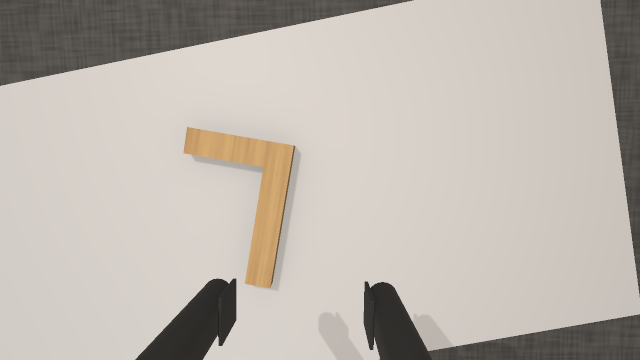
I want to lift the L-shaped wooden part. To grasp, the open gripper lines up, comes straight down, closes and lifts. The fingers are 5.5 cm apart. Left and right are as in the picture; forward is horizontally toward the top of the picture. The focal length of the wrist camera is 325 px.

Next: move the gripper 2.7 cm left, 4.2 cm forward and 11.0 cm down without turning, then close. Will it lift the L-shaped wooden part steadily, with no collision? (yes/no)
yes

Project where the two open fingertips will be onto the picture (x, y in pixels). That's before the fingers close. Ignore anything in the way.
[240, 183] and [312, 184]

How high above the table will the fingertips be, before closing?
0.7 cm

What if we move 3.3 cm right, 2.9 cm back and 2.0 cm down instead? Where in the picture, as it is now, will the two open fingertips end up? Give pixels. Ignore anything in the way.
[314, 339] and [425, 341]

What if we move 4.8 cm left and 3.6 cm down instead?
[167, 270] and [267, 272]

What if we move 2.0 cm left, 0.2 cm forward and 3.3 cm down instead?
[215, 268] and [318, 270]

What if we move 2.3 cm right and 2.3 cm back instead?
[289, 349] and [416, 352]
